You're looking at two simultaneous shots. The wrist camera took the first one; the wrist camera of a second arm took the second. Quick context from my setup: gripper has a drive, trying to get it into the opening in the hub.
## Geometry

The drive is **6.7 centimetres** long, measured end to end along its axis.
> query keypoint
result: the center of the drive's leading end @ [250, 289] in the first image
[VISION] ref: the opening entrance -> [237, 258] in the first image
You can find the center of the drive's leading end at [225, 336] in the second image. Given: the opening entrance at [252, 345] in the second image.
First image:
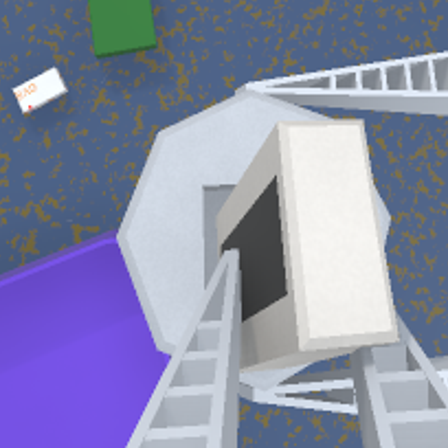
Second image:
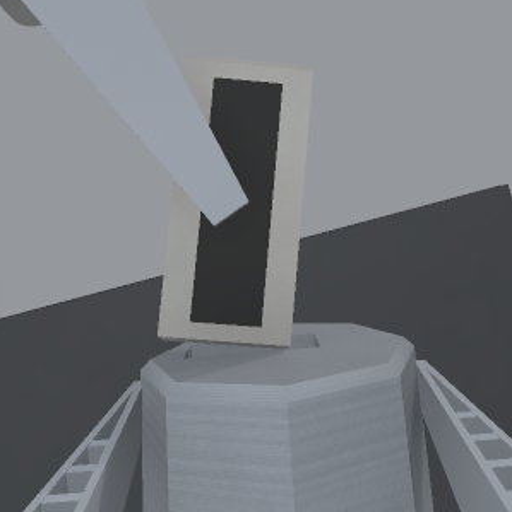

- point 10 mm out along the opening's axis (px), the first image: [240, 258]
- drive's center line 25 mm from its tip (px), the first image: [274, 270]
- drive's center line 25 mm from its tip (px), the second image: [235, 231]
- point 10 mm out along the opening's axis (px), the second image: [250, 302]
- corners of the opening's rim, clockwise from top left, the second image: [191, 344], [313, 333], [320, 346], [183, 358]
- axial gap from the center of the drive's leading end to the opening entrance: 3.1 mm
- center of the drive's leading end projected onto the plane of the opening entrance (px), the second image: [226, 349]
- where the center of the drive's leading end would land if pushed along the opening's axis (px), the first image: [249, 288]
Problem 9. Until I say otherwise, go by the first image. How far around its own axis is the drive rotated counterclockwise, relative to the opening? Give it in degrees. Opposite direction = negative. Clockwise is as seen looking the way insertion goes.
0
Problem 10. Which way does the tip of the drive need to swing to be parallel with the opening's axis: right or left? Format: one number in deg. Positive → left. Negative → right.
-7
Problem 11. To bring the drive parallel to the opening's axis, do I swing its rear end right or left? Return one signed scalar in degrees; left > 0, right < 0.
7
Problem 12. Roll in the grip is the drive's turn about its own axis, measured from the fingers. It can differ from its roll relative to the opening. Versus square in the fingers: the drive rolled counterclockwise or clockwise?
counterclockwise
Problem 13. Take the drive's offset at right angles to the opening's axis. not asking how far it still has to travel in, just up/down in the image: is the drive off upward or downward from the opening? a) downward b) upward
a
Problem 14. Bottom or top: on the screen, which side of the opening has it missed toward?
bottom
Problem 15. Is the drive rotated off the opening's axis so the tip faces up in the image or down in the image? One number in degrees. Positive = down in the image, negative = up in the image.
9
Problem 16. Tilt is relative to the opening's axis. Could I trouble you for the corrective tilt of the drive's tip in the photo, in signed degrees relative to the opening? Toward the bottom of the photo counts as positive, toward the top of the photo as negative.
-9°
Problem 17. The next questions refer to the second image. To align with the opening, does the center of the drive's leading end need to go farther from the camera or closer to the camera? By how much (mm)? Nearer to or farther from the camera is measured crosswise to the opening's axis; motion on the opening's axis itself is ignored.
2.0 mm farther
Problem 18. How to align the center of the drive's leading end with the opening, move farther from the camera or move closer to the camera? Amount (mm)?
2.0 mm farther
